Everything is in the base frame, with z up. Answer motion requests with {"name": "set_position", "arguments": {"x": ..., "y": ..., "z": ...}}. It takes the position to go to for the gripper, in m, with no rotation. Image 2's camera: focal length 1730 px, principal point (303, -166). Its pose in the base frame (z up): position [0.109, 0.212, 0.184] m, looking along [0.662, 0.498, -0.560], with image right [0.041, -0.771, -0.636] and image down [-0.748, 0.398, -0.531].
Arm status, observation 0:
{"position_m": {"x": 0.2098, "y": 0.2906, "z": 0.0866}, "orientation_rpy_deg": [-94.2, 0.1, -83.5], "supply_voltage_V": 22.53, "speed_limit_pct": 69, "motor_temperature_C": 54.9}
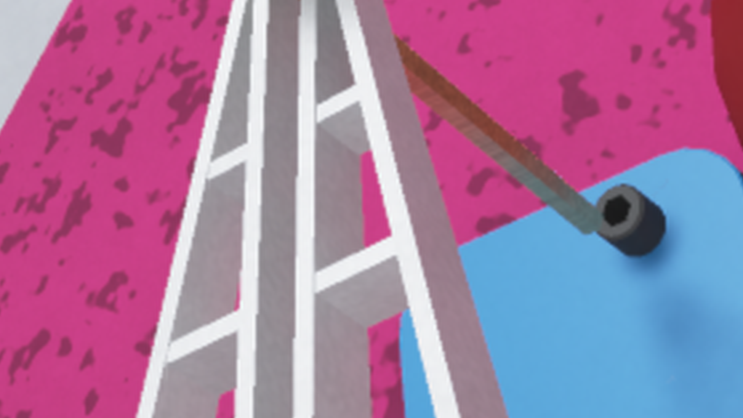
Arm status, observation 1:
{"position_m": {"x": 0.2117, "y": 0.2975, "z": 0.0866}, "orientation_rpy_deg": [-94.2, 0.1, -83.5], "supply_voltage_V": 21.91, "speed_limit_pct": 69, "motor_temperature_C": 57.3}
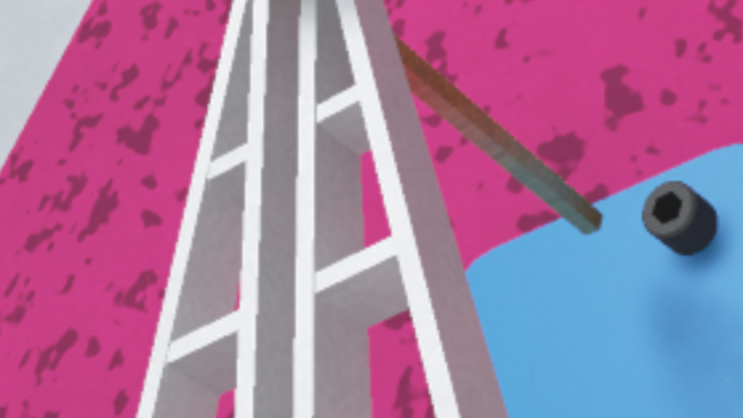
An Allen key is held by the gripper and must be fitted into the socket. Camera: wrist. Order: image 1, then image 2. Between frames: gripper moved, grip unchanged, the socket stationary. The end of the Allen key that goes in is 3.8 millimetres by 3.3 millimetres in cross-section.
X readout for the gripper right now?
0.2117 m
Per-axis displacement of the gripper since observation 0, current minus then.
{"x": 0.0019, "y": 0.0069, "z": 0.0000}
